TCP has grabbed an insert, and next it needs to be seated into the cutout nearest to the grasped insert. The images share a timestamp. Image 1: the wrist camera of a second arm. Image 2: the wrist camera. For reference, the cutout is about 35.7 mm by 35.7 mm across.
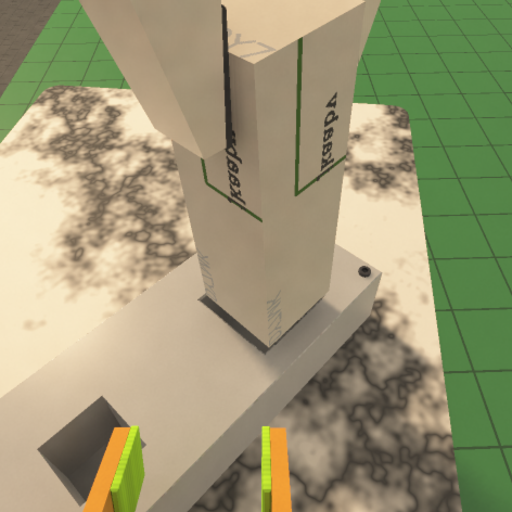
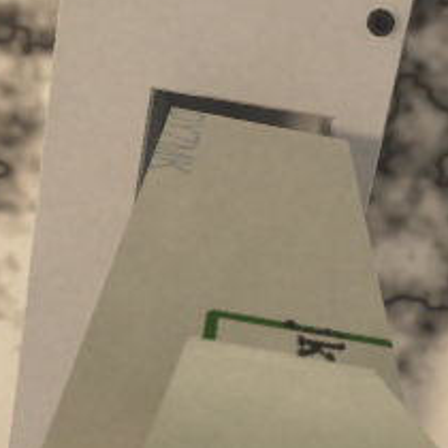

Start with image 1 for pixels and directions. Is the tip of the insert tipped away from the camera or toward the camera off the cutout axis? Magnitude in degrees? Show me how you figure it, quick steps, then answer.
If it were straight, the insert would be seen about 37° from end-on
It's seen about 35° from end-on
Its rear end leans 37 - 35 = 2° toward the camera, so its tip points away from the camera
Answer: Away, 2°
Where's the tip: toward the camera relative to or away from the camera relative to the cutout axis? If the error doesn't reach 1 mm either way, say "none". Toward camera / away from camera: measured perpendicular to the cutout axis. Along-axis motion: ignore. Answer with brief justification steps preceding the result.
Image 1: tip at (267, 292), cutout at (262, 297)
Image 2: tip at (243, 204), cutout at (229, 188)
Let g be the gap along the axis, d the offset away from image 1's camera, and s the offset to the right in image 1
s ≈ 2.2 mm
In image 1 it looks 1.8 mm out along the axis: 0.59 g + 0.81 d - 0.01 s = 1.8
In image 2 it looks 2.7 mm out along the axis: 0.38 g - 0.7 d - 0.6 s = 2.7
Solving: g = 6.3 mm, d = -2.3 mm
Answer: Toward
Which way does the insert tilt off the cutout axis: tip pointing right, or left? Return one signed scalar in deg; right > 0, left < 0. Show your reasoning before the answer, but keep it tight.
Tip at (267, 292)
50 mm back along its center line: (262, 200)
If it were straight, that would be at (267, 197)
The difference has a component of 4.7 px left
At about 3.22 px/mm, that's 4.7 / 3.22 = 1.5 mm
Its rear end leans asin(1.5 / 50) = 2° that way, so its tip points right
Answer: 2
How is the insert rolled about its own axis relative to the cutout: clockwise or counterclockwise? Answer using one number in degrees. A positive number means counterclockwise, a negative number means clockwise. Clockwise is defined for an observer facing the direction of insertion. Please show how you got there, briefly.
Across its tip, its midline runs from (236, 320) to (296, 267)
Matched to the cutout, that would run from (237, 320) to (295, 267)
So it's rolled about 1° clockwise
Answer: -1
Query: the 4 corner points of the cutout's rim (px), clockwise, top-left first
(199, 299), (260, 251), (324, 295), (264, 352)
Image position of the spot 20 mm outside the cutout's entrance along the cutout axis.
(261, 266)
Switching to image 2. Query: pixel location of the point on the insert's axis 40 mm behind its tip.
(232, 318)
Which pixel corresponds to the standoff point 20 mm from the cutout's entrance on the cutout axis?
(224, 230)
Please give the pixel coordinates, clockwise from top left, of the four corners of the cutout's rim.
(154, 89), (333, 120), (299, 280), (130, 254)
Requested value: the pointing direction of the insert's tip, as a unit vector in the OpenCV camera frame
[-0.01, -0.30, 0.95]
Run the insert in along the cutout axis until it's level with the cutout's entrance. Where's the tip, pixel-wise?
(244, 191)
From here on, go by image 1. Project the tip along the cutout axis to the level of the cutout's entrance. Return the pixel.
(267, 302)
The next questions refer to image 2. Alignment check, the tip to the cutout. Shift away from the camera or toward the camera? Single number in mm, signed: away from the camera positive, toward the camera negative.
-0.4
